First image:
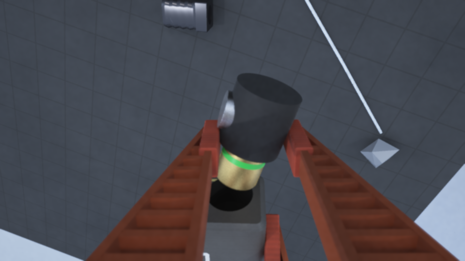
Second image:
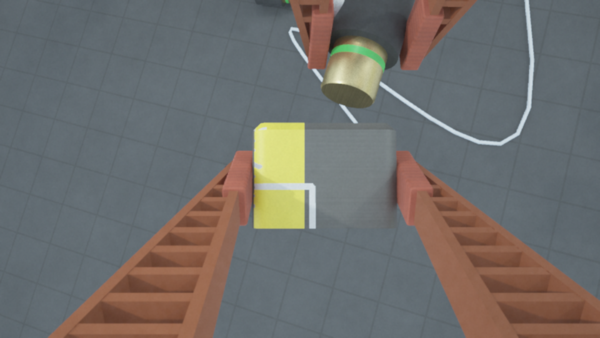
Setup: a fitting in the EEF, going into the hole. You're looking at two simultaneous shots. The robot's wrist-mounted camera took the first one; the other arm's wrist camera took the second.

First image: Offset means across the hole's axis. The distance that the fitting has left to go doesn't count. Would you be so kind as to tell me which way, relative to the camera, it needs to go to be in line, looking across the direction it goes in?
Away from the camera
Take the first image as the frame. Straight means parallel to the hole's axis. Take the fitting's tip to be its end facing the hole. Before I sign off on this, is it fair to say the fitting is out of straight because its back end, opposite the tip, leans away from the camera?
Yes
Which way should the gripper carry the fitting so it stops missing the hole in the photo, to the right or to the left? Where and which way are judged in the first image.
It should carry it to the left.
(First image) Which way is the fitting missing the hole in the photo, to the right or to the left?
It's missing it to the right.
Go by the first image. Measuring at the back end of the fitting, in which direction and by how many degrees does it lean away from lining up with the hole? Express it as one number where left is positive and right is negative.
-18°
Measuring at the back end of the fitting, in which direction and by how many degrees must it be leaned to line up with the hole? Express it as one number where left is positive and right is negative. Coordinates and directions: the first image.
+18°
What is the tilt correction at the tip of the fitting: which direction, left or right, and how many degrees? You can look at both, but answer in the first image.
Right, 18°
